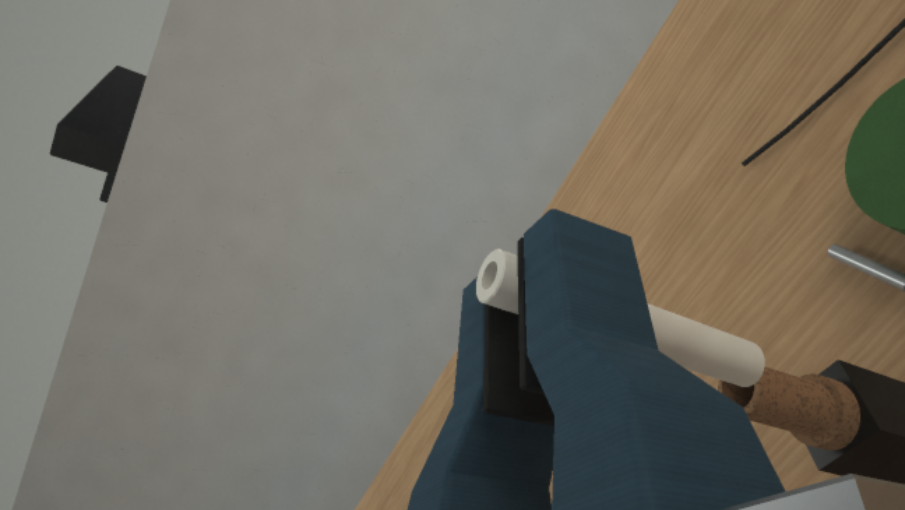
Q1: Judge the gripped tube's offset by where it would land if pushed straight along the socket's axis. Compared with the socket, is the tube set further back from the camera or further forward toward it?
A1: Further forward
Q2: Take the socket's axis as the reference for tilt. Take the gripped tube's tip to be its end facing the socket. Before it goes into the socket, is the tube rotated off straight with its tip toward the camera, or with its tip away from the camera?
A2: It's rotated with its tip away from the camera.
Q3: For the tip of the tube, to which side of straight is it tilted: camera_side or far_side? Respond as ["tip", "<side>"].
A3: ["tip", "far_side"]
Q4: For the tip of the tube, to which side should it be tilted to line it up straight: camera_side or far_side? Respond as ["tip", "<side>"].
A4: ["tip", "camera_side"]
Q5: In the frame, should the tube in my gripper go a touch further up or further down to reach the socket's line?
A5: down
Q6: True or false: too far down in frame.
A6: False
